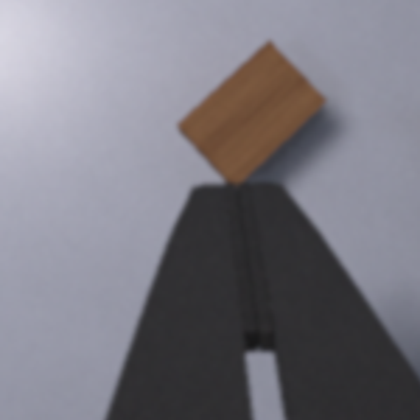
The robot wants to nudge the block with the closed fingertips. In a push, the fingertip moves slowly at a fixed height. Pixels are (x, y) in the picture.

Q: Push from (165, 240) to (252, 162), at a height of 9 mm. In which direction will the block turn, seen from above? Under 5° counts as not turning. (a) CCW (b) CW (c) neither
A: a
